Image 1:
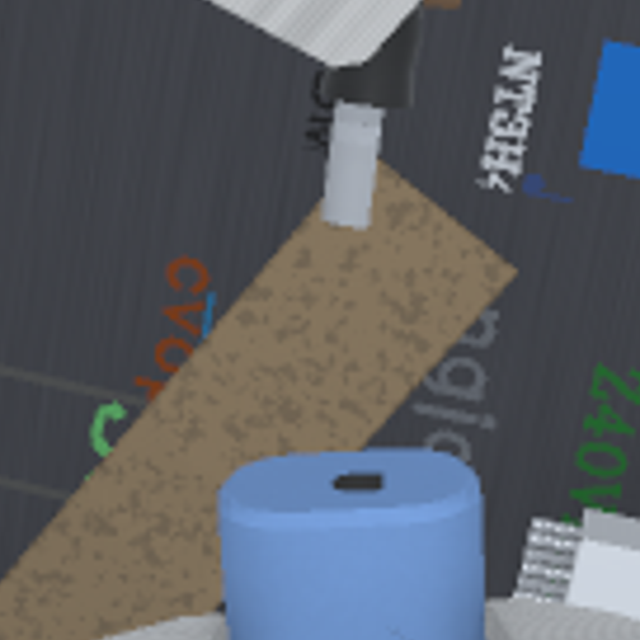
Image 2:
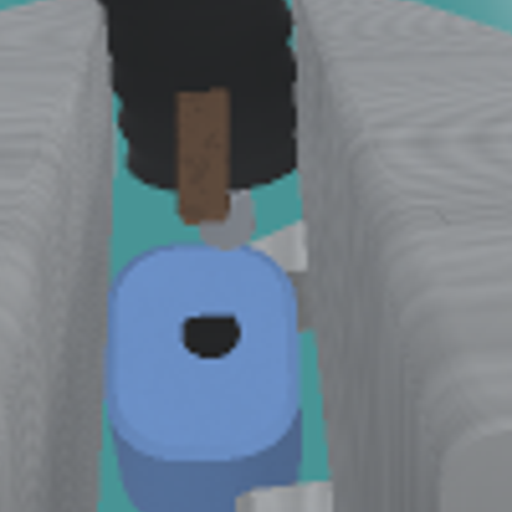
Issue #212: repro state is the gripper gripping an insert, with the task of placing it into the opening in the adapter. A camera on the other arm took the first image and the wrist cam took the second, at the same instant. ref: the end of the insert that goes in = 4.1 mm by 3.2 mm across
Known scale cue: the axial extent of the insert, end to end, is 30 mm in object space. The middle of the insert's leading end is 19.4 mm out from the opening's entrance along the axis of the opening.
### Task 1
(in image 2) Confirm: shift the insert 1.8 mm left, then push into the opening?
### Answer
Not yet. Swing the insert's back end 3° right and 10° closer to the camera, pivoting on its tip. Then make that move, and push it straight in.
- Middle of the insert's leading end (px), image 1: [350, 222]
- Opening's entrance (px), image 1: [363, 482]
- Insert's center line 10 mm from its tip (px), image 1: [369, 78]
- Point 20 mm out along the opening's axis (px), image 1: [348, 208]
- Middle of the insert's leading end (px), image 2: [227, 228]
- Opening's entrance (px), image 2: [210, 332]
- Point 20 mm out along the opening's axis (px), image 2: [201, 226]
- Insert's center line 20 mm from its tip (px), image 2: [200, 53]
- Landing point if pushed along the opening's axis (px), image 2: [234, 330]
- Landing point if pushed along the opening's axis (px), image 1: [364, 490]
